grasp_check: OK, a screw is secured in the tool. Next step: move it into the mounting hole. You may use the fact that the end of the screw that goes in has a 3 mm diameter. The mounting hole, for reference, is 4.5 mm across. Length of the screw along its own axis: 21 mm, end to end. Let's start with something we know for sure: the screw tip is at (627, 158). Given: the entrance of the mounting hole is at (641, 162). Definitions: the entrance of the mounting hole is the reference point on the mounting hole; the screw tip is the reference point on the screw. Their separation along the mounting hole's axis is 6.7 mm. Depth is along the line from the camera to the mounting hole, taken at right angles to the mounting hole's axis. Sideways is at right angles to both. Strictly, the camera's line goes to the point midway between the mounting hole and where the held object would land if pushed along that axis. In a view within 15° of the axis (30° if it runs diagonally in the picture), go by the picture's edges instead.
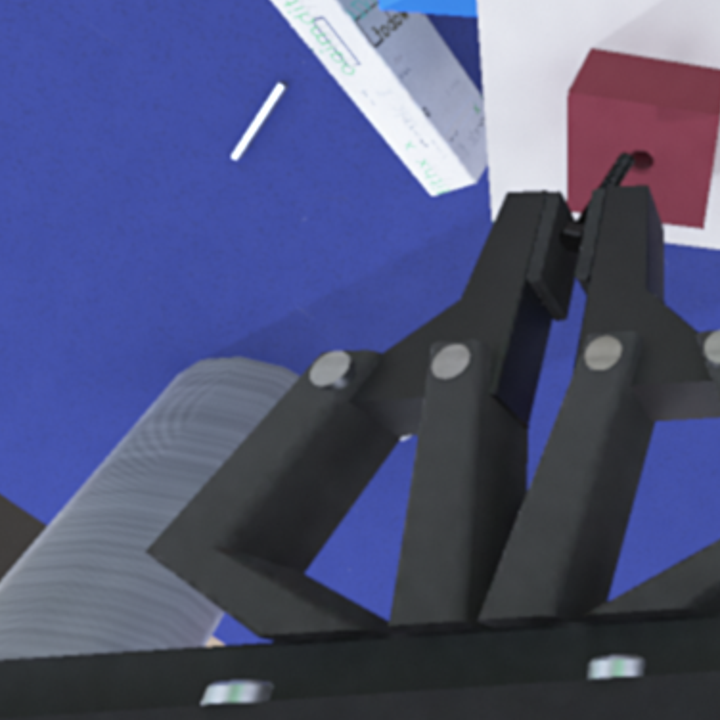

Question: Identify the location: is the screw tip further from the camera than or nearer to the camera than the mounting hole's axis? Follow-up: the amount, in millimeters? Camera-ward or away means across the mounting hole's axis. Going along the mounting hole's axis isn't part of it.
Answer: 4.9 mm nearer
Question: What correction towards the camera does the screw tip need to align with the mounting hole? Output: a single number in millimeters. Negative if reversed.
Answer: -4.9
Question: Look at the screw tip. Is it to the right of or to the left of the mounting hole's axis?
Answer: Left
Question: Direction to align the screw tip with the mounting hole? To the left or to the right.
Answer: Right
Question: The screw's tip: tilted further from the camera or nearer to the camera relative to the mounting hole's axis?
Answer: Nearer
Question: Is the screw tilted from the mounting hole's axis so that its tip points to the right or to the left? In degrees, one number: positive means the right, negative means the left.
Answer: 10
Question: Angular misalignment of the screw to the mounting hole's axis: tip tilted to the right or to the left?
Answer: Right
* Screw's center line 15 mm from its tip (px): (590, 216)
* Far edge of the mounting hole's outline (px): (638, 171)
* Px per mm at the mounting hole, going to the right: 5.5
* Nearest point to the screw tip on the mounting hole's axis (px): (634, 183)
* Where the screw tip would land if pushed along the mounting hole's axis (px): (634, 137)
